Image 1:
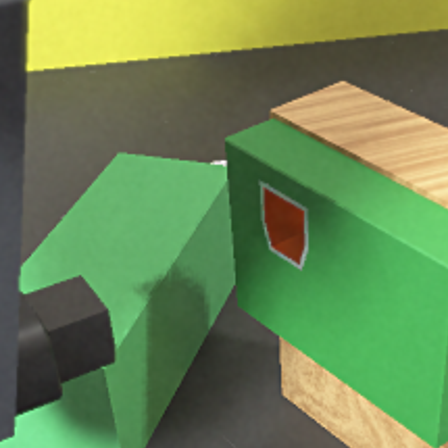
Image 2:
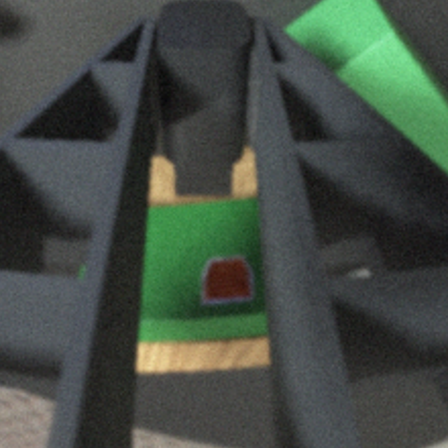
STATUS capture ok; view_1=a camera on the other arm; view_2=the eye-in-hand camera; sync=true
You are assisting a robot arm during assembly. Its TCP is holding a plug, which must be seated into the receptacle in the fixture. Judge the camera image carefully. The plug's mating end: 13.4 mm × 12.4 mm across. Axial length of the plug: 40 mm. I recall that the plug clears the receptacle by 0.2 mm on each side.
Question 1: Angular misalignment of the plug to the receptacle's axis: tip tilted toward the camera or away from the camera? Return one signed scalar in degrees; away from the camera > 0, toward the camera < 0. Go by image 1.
-7

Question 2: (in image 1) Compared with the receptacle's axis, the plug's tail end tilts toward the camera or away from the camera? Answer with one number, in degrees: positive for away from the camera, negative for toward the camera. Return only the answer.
7

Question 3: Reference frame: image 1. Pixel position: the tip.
(100, 321)

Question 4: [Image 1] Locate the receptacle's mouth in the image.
(284, 227)

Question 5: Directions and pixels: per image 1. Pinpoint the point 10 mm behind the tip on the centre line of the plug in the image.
(48, 340)

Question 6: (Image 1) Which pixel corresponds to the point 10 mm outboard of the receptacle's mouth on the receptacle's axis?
(245, 246)

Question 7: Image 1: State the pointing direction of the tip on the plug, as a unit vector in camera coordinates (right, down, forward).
[0.85, -0.36, 0.39]

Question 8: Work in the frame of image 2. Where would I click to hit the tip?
(203, 175)

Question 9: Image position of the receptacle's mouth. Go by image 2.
(227, 279)

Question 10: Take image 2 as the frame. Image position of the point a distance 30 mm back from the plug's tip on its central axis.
(203, 67)

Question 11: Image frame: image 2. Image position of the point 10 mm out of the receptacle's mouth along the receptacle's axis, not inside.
(222, 260)

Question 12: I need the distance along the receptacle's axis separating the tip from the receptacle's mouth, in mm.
44 mm

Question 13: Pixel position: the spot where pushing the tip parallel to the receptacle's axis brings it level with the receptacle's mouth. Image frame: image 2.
(227, 276)

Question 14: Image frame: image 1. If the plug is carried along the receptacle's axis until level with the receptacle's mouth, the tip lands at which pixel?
(284, 232)

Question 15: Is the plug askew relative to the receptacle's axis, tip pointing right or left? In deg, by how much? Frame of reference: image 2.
left, 9°

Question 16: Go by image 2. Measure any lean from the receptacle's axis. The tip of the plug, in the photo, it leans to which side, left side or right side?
left
